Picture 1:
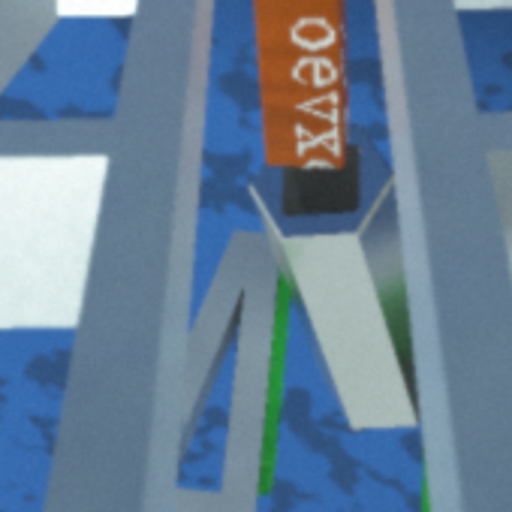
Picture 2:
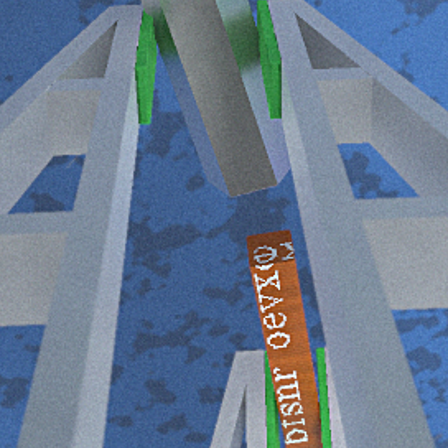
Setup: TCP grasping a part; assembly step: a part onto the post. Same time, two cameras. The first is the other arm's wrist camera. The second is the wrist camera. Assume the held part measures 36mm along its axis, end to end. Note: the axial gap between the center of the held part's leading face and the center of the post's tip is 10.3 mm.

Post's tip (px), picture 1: [308, 135]
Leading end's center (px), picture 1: [321, 179]
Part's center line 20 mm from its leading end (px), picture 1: [359, 294]
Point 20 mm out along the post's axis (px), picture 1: [316, 290]
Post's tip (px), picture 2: [270, 247]
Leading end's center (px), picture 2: [253, 171]
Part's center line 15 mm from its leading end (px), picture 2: [220, 76]
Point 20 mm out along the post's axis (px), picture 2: [248, 131]
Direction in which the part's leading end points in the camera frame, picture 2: [0.31, 0.88, 0.36]
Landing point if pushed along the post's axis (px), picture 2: [264, 228]
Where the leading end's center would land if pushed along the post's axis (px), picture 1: [317, 96]

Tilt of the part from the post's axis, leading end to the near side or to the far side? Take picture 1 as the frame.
Near side

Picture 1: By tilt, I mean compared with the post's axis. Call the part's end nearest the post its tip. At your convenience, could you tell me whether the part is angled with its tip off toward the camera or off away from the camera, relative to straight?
Toward

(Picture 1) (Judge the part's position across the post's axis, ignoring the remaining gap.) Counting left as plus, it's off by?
-0.9 mm

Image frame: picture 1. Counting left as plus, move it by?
0.9 mm

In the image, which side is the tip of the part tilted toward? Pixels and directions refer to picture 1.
Left

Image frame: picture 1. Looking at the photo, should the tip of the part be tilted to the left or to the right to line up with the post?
To the right.

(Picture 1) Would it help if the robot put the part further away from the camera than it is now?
No

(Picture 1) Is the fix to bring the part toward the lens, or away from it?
Toward the lens, 4.1 mm.

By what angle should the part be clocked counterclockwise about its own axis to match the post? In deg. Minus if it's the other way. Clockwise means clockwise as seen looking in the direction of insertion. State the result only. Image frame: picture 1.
1

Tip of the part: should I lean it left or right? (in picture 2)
Left.

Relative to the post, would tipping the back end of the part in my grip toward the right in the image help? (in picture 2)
Yes
